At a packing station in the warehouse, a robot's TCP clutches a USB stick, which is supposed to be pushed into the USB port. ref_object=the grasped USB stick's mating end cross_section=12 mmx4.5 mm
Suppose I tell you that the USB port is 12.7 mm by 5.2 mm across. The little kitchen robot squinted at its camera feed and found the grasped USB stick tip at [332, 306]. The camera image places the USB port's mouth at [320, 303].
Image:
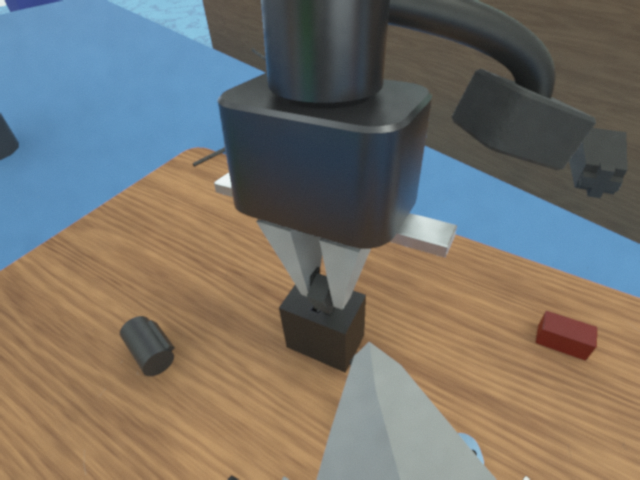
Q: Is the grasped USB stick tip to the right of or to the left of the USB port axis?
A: right

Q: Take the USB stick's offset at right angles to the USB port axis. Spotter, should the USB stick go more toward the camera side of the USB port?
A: No

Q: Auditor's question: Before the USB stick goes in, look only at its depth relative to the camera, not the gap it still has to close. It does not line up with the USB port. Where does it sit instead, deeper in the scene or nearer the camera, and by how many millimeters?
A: Nearer the camera, 3.8 mm

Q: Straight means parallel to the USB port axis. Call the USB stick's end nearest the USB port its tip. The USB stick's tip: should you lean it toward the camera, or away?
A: toward

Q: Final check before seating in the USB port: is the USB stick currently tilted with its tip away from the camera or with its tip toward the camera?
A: It is tilted with its tip 18° away from the camera.

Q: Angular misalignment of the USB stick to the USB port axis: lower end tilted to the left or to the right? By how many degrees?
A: 11° right
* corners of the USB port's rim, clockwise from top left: [321, 294], [329, 297], [319, 313], [310, 310]
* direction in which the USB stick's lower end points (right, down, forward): [0.23, 0.45, 0.86]
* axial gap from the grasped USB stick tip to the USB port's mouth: 2.2 mm
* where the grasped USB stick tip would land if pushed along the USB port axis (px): [332, 308]
